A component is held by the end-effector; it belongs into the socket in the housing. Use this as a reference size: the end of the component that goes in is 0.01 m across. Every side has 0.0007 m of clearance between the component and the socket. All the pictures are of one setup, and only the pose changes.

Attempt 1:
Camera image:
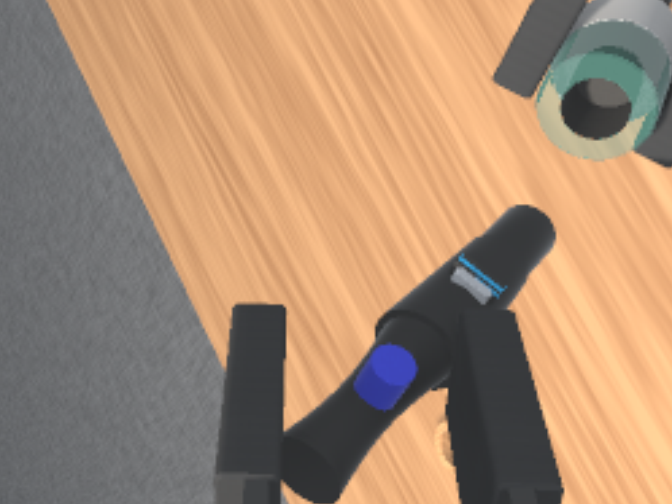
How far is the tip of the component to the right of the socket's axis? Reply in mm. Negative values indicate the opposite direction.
-2.2
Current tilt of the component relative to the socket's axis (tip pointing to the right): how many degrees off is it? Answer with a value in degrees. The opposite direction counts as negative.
13

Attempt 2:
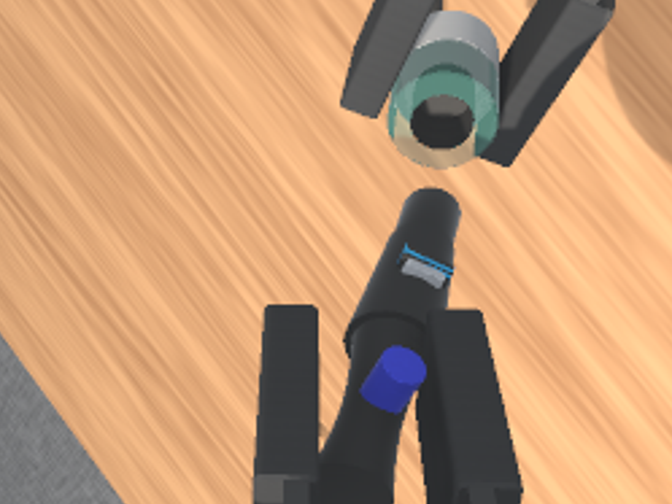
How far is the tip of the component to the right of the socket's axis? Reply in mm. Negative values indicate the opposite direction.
-0.5
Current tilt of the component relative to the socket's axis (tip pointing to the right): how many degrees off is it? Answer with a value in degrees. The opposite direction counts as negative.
7

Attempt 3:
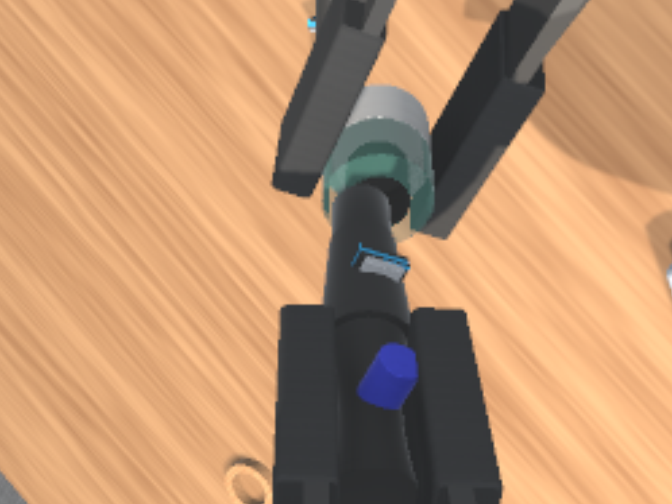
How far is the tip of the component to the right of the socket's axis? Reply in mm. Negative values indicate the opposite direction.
-3.0
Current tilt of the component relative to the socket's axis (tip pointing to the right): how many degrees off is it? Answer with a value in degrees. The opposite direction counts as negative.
-2

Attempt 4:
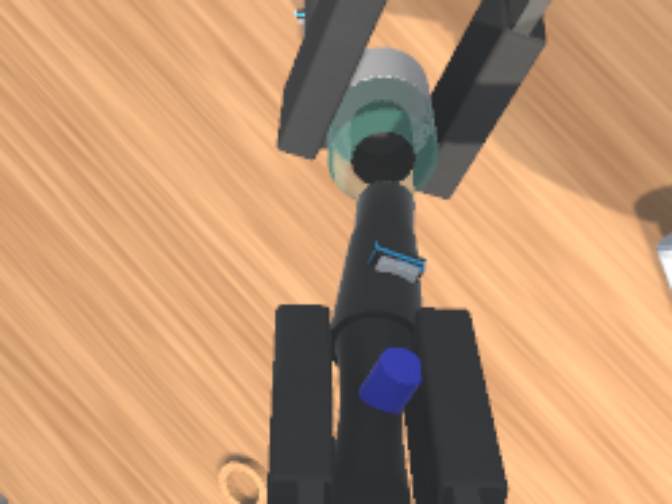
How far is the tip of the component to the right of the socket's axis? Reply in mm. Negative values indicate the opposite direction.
-0.1
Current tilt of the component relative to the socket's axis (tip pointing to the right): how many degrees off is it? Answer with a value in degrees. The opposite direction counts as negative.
5

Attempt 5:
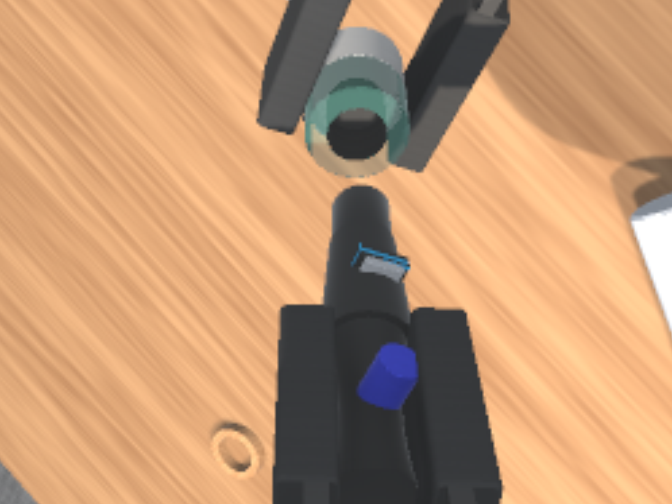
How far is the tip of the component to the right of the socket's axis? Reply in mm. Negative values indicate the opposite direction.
0.0
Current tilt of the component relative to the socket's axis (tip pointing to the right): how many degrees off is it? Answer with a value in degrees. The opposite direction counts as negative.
0

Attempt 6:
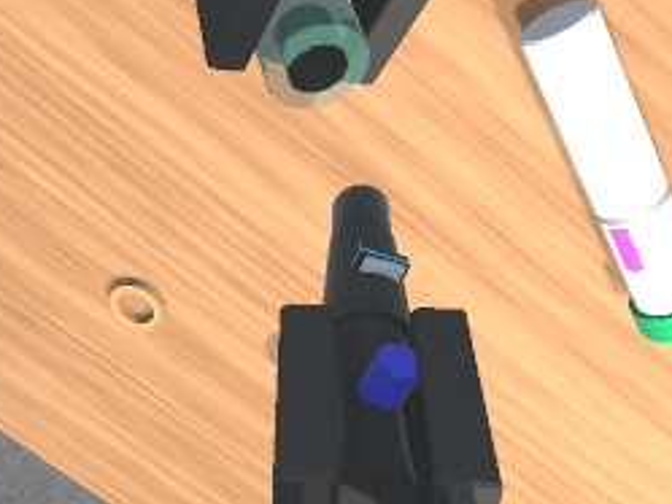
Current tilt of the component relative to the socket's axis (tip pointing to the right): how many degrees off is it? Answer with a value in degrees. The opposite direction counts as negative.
10

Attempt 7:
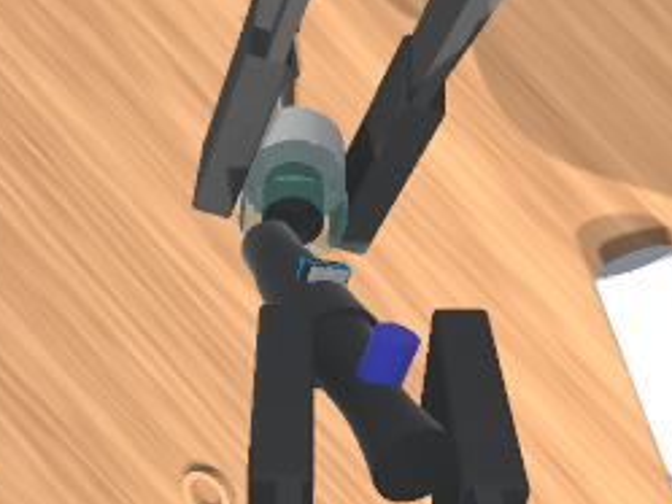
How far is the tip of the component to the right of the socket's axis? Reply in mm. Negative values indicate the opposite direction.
-4.5
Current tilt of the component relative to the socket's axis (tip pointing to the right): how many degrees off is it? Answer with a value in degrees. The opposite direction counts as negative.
-19

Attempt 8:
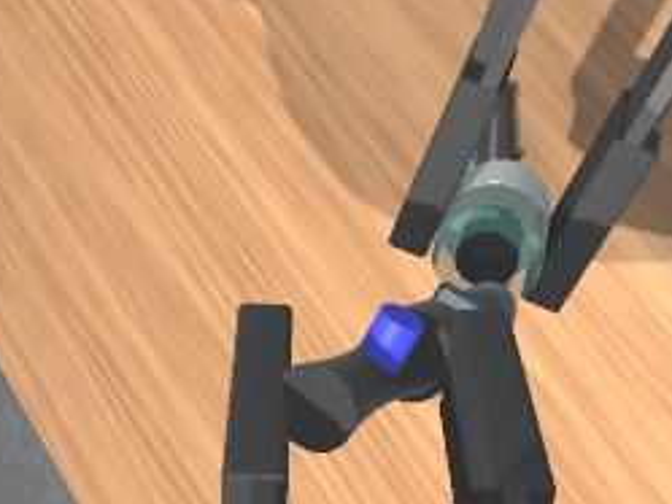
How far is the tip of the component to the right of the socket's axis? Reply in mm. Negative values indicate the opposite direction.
2.5
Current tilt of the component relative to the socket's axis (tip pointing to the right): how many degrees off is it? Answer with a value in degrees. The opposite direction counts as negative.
18
